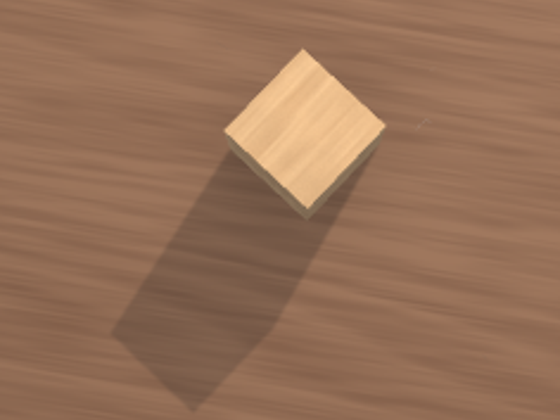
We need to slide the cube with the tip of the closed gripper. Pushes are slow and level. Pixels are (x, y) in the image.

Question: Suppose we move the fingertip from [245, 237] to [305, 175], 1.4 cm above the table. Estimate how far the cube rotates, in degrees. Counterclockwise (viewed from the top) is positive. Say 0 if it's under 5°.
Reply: 38
